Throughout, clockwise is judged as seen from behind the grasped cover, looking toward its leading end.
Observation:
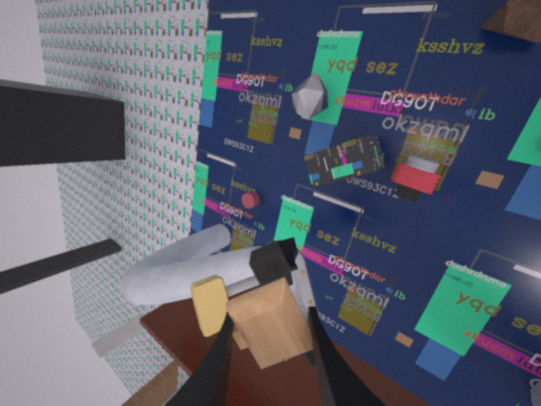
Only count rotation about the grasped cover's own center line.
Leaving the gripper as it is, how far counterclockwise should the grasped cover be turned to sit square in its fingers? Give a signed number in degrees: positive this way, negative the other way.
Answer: -24
